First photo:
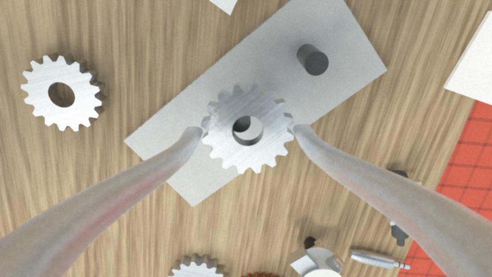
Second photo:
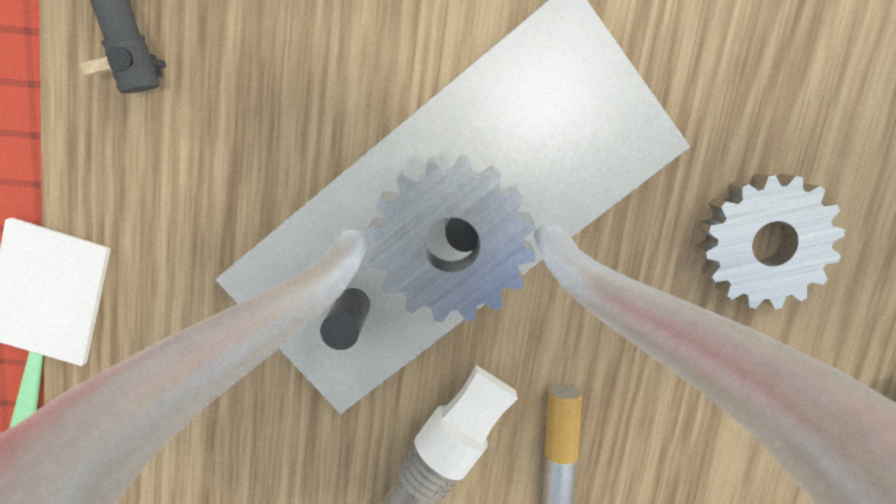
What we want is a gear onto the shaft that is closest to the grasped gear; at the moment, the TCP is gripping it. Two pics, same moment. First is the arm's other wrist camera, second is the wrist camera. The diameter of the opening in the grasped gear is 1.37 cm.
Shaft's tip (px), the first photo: (239, 122)
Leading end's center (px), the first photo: (247, 125)
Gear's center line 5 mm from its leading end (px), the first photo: (247, 128)
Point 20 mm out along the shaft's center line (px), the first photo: (238, 139)
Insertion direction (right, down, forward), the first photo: [0.00, -0.41, 0.91]
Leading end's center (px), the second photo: (451, 235)
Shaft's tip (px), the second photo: (465, 232)
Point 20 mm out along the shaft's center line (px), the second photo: (468, 248)
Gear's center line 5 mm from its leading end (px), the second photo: (451, 240)
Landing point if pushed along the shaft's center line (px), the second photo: (451, 231)
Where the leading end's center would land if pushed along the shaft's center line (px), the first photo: (247, 122)
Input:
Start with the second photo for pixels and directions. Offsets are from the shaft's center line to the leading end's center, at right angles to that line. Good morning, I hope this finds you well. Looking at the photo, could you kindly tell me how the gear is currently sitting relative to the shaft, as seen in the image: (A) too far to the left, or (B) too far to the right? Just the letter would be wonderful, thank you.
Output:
A
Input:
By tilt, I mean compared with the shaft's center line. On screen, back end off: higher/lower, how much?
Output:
Lower, 6°
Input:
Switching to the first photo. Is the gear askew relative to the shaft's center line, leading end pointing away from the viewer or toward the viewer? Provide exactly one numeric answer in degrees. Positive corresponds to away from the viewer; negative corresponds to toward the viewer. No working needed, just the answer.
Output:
6
